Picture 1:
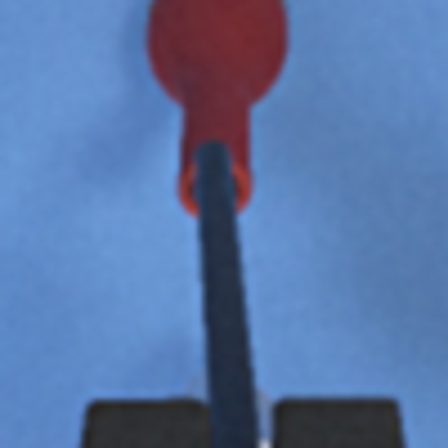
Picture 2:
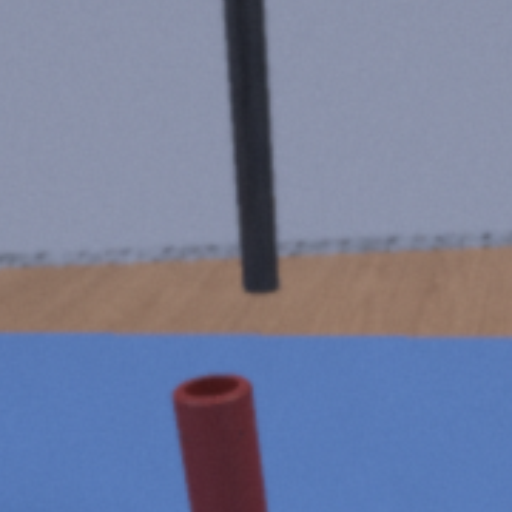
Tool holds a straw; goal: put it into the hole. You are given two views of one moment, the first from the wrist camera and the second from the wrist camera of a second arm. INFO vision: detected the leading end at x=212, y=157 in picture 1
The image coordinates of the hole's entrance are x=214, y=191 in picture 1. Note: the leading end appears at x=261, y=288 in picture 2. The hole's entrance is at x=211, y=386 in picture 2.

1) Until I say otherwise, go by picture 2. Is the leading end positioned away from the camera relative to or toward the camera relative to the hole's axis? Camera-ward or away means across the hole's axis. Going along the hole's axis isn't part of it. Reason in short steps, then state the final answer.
Picture 2: leading end at x=261, y=288, hole at x=211, y=386
Picture 1: leading end at x=212, y=157, hole at x=214, y=191
Let g be the gap along the axis, d the offset away from picture 2's camera, and s the offset to the right in picture 2
s ≈ 8.1 mm
In picture 2 it looks 12.0 mm out along the axis: 0.94 g + 0.34 d - 0.01 s = 12.0
In picture 1 it looks -0.4 mm across the axis (right is positive): -0.79 d + 0.61 s = -0.4
Solving: g = 10.4 mm, d = 6.8 mm
Answer: Away
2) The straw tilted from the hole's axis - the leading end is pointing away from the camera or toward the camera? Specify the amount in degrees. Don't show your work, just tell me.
1° away
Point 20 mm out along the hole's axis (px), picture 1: x=213, y=264
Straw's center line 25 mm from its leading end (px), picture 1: x=219, y=248
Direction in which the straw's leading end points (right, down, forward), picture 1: [0.03, -0.56, 0.83]
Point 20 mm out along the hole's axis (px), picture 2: x=189, y=234
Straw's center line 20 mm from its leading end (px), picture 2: x=251, y=131
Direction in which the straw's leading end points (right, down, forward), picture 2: [0.03, 0.89, 0.45]
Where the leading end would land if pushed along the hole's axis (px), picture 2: x=269, y=363
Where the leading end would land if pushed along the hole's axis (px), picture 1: x=213, y=122
